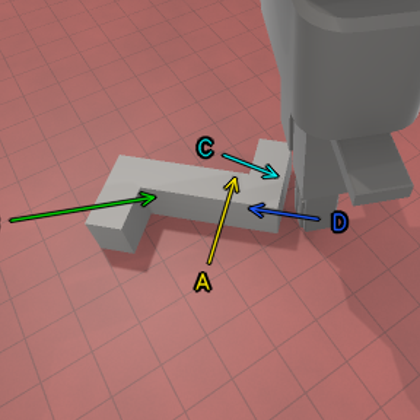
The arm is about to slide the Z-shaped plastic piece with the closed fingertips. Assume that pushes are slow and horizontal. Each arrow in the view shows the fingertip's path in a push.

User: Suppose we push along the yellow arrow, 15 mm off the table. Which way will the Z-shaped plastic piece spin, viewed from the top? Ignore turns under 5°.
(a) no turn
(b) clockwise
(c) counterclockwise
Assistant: c
